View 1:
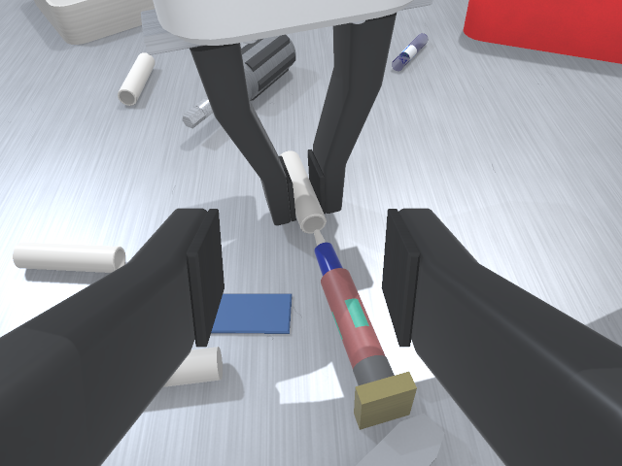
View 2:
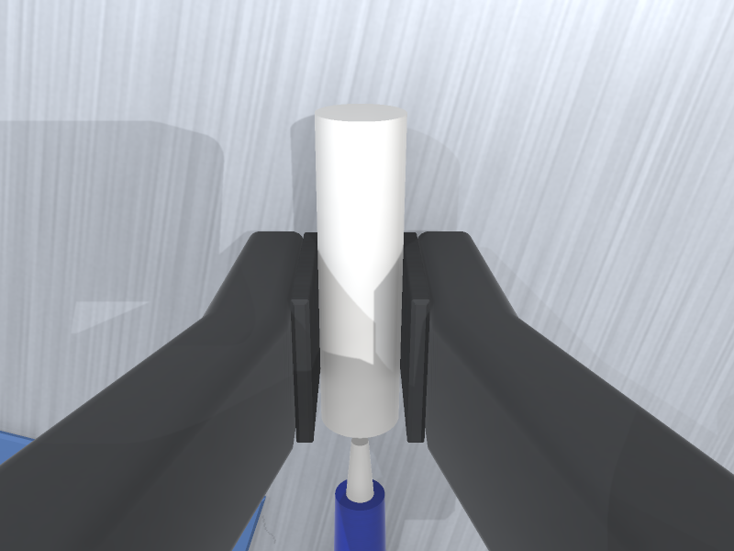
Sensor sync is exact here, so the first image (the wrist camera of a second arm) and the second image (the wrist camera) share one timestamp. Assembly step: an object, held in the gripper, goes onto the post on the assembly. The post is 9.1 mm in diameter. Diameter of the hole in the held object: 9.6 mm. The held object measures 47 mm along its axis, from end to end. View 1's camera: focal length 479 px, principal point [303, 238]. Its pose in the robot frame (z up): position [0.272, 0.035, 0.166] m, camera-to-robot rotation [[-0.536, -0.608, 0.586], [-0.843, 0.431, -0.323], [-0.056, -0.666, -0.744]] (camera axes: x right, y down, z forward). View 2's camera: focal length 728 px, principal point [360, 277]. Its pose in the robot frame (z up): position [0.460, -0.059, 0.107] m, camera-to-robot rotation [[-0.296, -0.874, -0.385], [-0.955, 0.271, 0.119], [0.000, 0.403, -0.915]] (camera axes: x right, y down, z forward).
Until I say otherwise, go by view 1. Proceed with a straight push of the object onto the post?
Yes. It's lined up and straight, so guide it straight on.
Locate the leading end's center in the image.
[313, 224]
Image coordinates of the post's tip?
[316, 231]
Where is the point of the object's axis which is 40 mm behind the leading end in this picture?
[291, 168]
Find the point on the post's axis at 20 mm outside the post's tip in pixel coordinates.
[304, 201]
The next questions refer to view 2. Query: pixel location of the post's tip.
[359, 440]
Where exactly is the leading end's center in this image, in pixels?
[360, 416]
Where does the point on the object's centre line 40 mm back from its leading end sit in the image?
[360, 163]
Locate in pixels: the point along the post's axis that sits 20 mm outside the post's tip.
[359, 327]
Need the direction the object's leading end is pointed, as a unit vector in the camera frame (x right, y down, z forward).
[0.00, 0.91, 0.40]
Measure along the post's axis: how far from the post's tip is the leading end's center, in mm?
5 mm
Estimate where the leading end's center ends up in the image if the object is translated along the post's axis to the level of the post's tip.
[360, 440]
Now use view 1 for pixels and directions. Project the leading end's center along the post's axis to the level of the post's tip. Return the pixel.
[316, 231]
